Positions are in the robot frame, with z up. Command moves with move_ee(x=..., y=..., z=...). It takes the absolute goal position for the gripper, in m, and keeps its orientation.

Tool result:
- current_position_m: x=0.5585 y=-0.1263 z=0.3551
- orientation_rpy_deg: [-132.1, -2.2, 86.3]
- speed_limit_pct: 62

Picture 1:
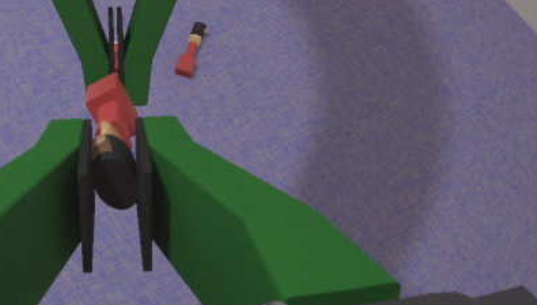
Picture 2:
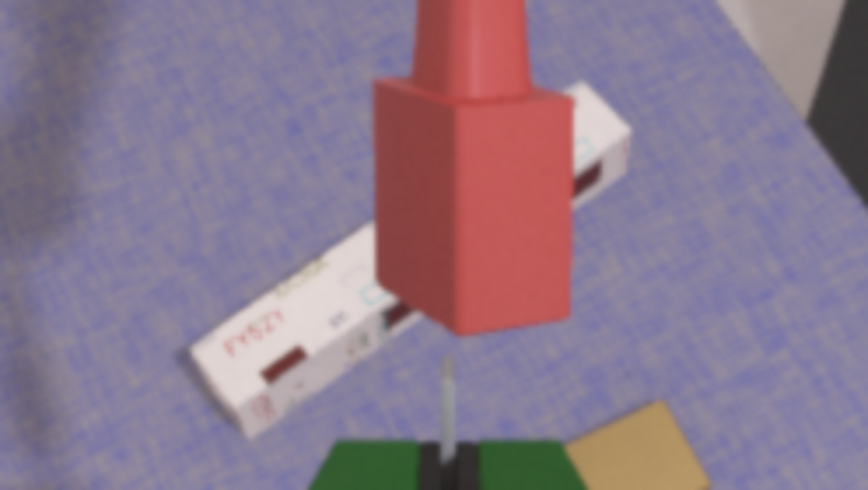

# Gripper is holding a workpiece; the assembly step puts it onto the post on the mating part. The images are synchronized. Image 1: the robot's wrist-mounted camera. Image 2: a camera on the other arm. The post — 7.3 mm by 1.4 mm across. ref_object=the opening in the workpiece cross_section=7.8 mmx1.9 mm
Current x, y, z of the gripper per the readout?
x=0.5585 y=-0.1263 z=0.3551
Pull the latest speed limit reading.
62%
